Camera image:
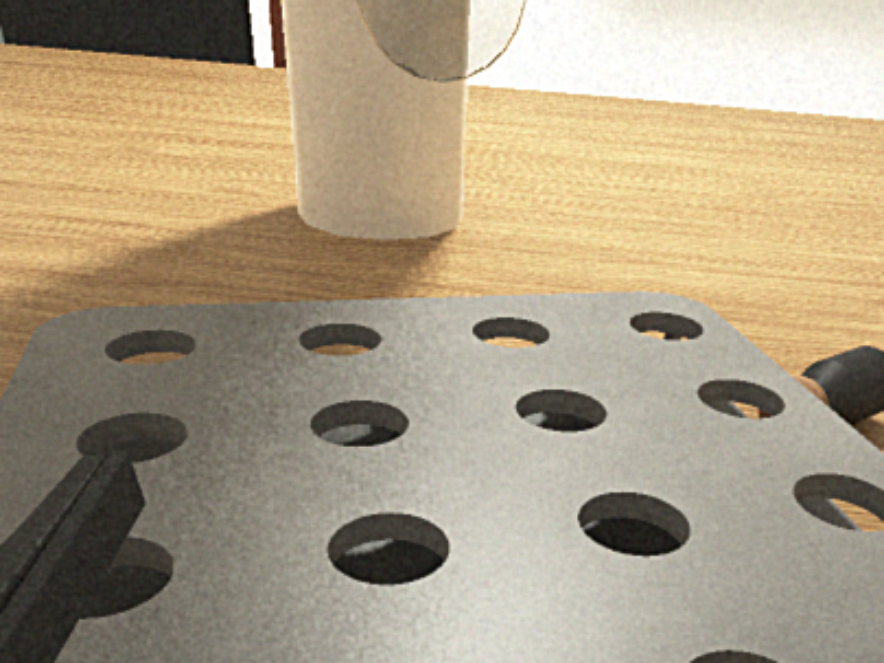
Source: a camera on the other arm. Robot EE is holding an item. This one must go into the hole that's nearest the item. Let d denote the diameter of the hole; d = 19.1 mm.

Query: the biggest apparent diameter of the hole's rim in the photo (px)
122
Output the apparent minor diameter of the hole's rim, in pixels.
72
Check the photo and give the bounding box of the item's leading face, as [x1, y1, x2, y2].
[412, 75, 445, 82]
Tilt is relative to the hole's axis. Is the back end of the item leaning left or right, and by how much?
Right, 8°
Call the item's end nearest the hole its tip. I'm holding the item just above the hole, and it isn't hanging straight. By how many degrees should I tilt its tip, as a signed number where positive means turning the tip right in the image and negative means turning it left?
8°
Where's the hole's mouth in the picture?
(389, 546)
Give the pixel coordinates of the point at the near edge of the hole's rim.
(388, 585)
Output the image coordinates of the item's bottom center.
(429, 79)
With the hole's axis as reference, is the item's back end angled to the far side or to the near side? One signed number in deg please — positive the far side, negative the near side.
6
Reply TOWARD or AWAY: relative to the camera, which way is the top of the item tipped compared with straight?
AWAY
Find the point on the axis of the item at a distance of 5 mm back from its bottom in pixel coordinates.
(435, 26)
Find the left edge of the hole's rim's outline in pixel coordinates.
(327, 547)
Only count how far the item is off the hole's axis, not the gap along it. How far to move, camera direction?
5.0 mm away from the camera.
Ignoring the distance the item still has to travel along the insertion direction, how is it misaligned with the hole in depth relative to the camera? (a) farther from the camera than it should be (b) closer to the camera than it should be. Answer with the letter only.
b
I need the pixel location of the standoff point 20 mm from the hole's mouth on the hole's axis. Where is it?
(386, 435)
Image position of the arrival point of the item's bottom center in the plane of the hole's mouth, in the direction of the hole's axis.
(425, 565)
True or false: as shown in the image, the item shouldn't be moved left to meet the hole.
False
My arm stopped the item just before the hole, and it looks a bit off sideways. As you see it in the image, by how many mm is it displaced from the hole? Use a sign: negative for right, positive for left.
-5.6 mm
